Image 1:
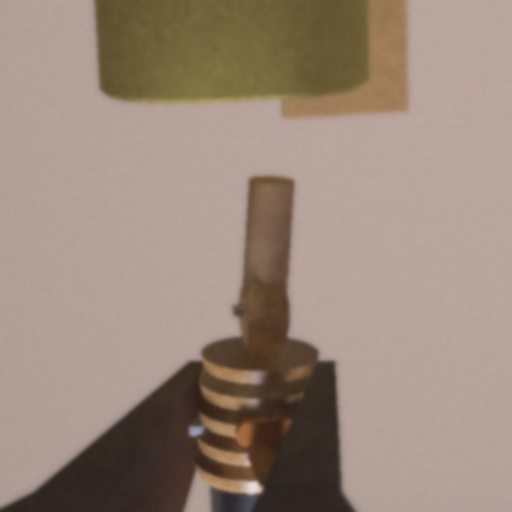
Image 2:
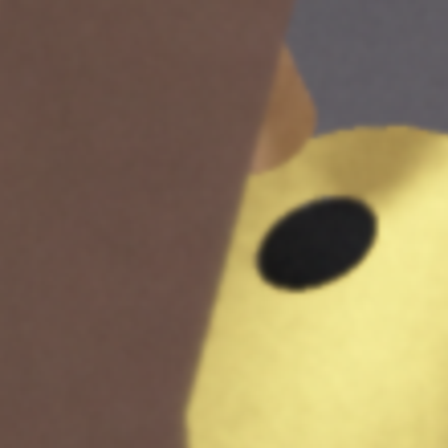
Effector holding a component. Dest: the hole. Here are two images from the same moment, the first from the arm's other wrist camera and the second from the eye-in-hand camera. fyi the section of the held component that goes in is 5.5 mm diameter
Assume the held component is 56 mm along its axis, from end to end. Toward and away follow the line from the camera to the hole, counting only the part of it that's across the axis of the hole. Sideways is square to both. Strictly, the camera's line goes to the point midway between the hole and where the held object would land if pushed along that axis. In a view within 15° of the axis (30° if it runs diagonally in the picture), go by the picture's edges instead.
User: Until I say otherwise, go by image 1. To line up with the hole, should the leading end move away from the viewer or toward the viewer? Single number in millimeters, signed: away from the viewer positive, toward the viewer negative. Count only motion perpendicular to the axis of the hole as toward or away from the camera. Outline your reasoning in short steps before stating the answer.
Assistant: Image 1: leading end at (272, 178), hole at (281, 81)
Image 2: leading end at (260, 131), hole at (317, 242)
Let g be the gap along the axis, d the offset away from image 1's camera, and s the offset to the right in image 1
s ≈ -1.5 mm
In image 1 it looks 11.7 mm out along the axis: 0.99 g - 0.13 d = 11.7
In image 2 it looks 0.0 mm across the axis (right is positive): 0.77 d - 0.63 s = 0.0
Solving: g = 11.7 mm, d = -1.2 mm
So: 1.2

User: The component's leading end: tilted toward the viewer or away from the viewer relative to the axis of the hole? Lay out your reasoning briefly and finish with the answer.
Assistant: Leading end at (272, 178)
30 mm back along its center line: (256, 421)
If it were straight, that would be at (279, 412)
The difference has a component of 8.3 px toward the viewer
At about 3.62 px/mm, that's 8.3 / 3.62 = 2.3 mm
Its rear end leans asin(2.3 / 30) = 4° that way, so its leading end points away from the viewer
So: away

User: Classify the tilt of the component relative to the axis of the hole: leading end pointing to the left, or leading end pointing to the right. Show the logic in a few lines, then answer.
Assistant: Leading end at (272, 178)
30 mm back along its center line: (256, 421)
If it were straight, that would be at (279, 412)
The difference has a component of 23.2 px to the left
At about 8.29 px/mm, that's 23.2 / 8.29 = 2.8 mm
Its rear end leans asin(2.8 / 30) = 5° that way, so its leading end points to the right
So: right

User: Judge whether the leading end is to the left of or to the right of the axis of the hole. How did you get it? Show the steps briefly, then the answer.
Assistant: Leading end at (272, 178), hole at (281, 81)
Gap along the axis ≈ 11.7 mm
Pushed straight in, it lands at (268, 82)
Its miss has a component of 13.1 px to the left
Scale that way ≈ 8.54 px/mm
Offset = 13.1 / 8.54 = 1.5 mm
So: left
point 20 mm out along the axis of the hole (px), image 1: (286, 241)
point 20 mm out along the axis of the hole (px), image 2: (192, 3)
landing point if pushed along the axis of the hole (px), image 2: (330, 265)
